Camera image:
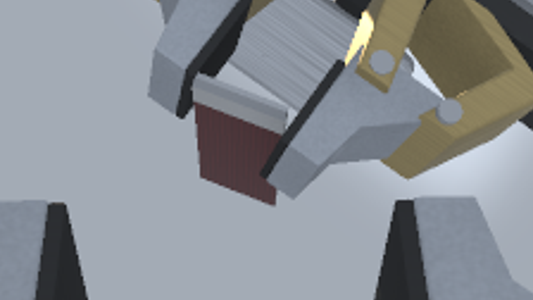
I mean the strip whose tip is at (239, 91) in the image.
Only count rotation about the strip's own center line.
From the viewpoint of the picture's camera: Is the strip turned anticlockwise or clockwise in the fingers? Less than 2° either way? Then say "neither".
anticlockwise
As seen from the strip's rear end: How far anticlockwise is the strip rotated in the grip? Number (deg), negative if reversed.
-12
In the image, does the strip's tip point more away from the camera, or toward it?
toward
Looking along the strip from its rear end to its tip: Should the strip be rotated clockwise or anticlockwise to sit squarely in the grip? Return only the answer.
anticlockwise
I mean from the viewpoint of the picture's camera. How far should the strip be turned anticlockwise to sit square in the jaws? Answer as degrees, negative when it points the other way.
-12
